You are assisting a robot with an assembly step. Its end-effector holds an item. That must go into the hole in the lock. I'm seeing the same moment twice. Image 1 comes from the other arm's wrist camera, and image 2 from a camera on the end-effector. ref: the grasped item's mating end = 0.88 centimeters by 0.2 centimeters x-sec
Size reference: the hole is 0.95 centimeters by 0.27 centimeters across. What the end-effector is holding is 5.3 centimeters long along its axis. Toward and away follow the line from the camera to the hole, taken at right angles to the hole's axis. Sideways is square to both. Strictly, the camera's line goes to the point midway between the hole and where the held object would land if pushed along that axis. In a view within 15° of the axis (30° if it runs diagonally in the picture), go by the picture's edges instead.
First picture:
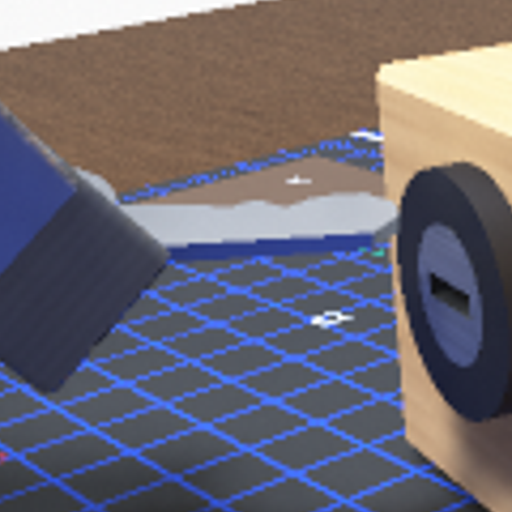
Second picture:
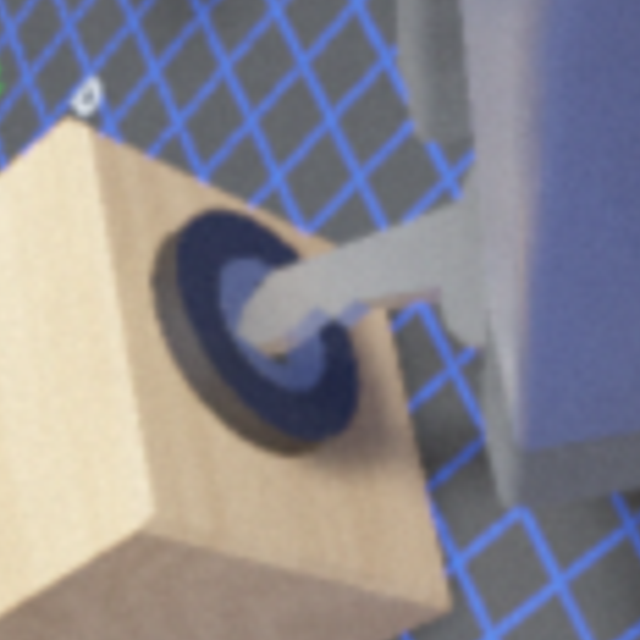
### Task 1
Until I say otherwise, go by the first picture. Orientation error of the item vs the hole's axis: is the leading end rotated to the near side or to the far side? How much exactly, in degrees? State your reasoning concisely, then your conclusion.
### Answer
If it were straight, the item would be seen about 68° from end-on
It's seen about 82° from end-on
Its rear end leans 82 - 68 = 14° to the far side, so its leading end points to the near side
Answer: near side, 14 degrees
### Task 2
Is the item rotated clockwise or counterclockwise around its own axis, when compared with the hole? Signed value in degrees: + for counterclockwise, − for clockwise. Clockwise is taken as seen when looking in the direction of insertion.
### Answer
-15
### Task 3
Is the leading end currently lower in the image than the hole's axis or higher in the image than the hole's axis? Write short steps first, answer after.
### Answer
Leading end at [396, 217], hole at [449, 294]
Gap along the axis ≈ 3.2 mm
Pushed straight in, it lands at [425, 211]
Its miss has a component of 87.1 px toward the top of the picture
Scale that way ≈ 9.75 px/mm
Offset = 87.1 / 9.75 = 8.9 mm
Answer: higher
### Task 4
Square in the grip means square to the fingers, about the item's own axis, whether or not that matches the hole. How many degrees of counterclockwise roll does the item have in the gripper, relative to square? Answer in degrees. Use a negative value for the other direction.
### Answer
-15
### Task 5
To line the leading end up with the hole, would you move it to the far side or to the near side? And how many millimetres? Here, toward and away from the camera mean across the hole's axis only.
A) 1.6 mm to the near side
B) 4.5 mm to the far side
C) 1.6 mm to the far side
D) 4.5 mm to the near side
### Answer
A
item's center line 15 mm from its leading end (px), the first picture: [249, 226]
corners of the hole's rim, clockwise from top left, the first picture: [429, 270], [469, 295], [471, 320], [431, 294]
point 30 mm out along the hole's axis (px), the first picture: [164, 361]
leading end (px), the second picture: [247, 326]
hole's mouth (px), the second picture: [272, 324]
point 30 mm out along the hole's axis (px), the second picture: [498, 172]
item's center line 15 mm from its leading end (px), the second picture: [356, 287]
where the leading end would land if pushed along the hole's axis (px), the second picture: [225, 341]
